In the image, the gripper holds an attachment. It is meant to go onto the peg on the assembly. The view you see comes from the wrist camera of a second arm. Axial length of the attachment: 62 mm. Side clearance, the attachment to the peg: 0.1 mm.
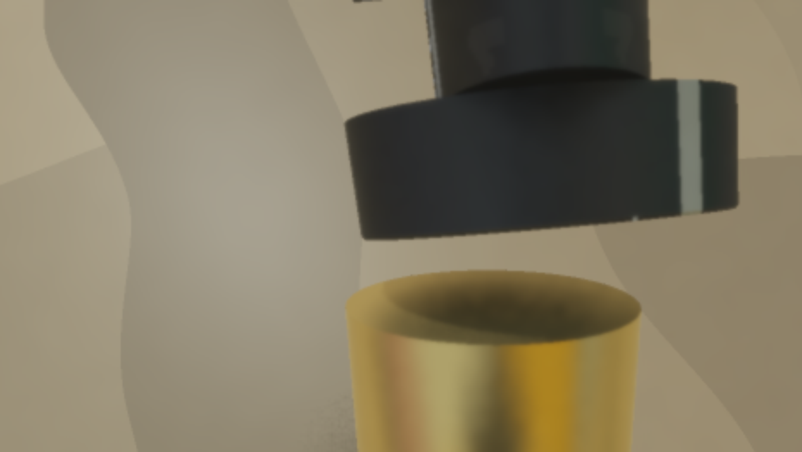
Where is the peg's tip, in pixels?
(495, 302)
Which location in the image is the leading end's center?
(549, 223)
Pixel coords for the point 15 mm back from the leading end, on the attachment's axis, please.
(535, 40)
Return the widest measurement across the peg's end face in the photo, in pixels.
296 px
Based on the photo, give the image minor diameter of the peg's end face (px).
75 px
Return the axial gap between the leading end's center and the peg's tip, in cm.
0.6 cm
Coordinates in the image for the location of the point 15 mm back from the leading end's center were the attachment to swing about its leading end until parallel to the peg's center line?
(554, 37)
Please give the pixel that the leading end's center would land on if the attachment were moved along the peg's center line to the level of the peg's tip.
(548, 286)
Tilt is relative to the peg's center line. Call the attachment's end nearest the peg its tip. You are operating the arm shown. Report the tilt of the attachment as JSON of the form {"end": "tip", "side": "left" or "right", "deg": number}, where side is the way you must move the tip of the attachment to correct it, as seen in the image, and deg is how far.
{"end": "tip", "side": "left", "deg": 6}
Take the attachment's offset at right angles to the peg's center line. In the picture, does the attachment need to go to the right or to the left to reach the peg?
It needs to go to the left.
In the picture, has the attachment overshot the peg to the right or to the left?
It has overshot to the right.
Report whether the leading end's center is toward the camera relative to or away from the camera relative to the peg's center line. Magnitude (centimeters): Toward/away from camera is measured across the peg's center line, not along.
away, 0.6 cm
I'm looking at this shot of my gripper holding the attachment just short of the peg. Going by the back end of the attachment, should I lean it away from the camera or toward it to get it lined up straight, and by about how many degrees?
Toward the camera, 8°
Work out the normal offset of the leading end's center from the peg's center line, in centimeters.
0.8 cm
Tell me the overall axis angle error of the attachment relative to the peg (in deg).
10°
